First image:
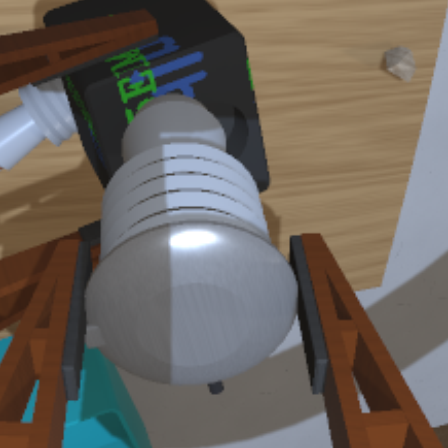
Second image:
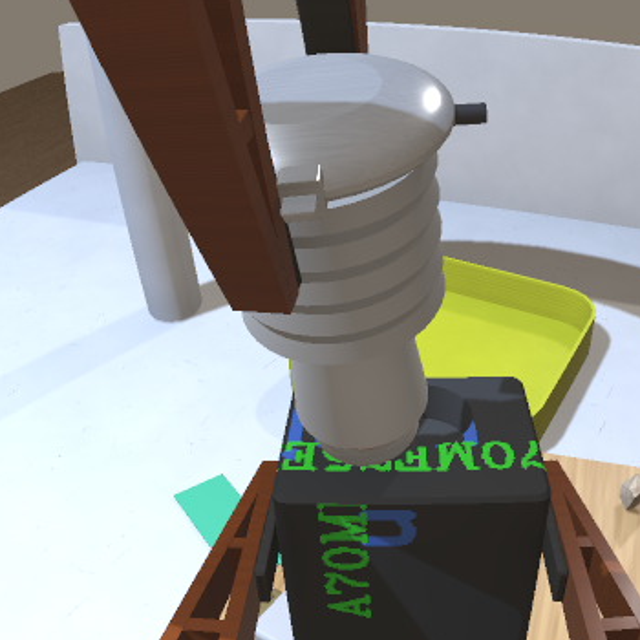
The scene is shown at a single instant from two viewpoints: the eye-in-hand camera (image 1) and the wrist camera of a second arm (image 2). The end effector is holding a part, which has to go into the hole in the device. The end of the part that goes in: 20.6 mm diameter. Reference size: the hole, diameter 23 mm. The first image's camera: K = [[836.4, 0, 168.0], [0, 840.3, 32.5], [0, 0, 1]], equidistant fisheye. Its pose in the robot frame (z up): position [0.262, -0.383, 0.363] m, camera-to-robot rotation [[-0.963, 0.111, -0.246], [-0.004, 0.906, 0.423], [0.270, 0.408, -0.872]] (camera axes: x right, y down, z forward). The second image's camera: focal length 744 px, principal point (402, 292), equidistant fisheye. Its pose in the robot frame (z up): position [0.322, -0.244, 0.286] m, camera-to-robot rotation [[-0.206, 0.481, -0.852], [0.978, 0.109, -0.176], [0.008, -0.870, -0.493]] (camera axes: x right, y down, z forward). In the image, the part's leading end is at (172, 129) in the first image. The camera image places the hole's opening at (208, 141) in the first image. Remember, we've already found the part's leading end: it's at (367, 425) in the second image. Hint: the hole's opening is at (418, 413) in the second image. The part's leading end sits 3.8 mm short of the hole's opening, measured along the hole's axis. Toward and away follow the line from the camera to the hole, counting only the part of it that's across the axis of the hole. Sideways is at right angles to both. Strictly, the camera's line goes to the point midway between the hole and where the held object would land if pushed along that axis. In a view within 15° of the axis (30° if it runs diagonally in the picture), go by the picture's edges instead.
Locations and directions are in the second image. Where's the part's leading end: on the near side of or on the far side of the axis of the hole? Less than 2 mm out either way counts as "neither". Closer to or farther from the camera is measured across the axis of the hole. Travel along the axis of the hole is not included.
near side
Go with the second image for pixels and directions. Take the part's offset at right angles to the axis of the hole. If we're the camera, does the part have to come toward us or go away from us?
away from us
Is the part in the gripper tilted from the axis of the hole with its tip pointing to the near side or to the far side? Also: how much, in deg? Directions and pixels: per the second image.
far side, 16°
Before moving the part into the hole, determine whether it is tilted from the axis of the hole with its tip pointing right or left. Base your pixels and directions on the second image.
right
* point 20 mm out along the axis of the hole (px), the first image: (239, 181)
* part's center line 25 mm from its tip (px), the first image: (178, 183)
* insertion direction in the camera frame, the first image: [-0.33, -0.38, 0.86]
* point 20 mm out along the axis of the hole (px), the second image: (419, 330)
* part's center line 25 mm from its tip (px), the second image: (350, 336)
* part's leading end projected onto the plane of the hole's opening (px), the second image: (367, 440)
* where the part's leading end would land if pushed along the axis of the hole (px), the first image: (167, 121)
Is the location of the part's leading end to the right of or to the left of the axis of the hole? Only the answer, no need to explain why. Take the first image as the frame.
left
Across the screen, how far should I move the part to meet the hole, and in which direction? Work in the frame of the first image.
6 mm to the right
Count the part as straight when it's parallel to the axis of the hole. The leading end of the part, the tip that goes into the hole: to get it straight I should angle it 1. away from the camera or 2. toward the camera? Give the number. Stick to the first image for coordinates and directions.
2
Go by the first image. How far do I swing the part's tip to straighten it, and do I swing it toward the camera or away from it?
10°, toward the camera
